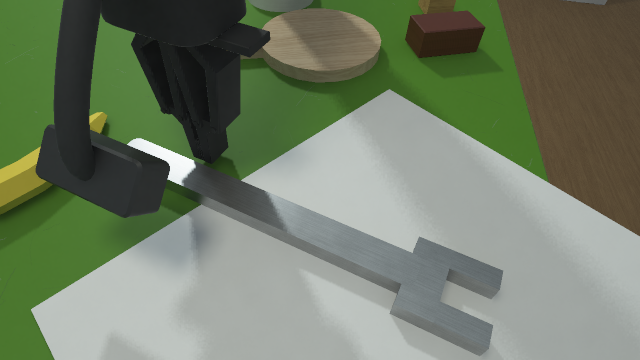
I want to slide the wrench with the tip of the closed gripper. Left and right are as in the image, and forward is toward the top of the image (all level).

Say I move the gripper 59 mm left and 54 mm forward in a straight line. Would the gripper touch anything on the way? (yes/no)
no
